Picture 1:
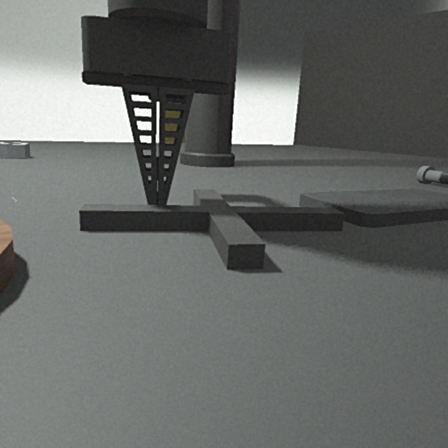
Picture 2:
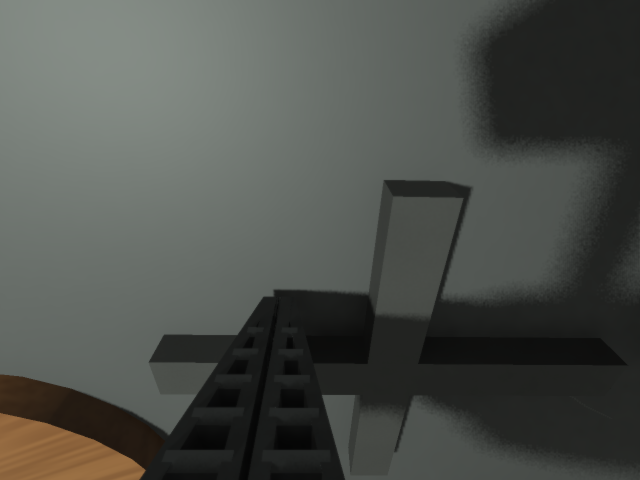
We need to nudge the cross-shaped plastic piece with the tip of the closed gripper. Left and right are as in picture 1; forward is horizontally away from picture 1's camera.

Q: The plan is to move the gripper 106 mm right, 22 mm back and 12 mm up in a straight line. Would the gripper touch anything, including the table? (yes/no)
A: yes
